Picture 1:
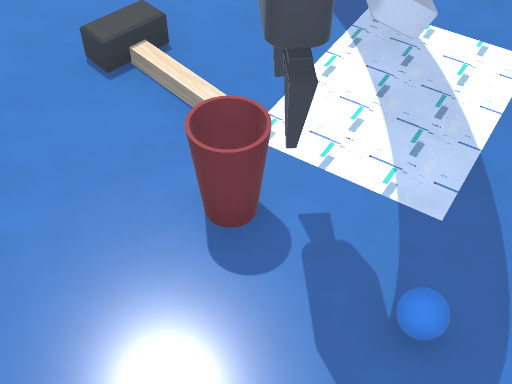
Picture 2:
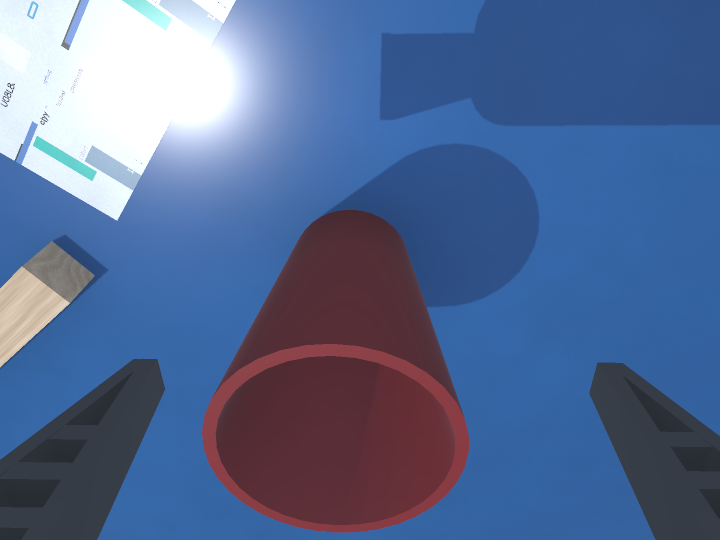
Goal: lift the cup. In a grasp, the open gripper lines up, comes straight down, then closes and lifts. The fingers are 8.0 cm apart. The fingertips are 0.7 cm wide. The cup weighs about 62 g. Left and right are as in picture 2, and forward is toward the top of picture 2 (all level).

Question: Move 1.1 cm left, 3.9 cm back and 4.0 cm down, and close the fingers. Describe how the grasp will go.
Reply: It's held firmly, and lifts cleanly.

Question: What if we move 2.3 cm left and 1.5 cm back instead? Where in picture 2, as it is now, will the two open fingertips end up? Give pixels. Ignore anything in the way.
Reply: [64, 429] and [461, 433]

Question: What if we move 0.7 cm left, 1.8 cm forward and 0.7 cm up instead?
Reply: [83, 317] and [589, 320]
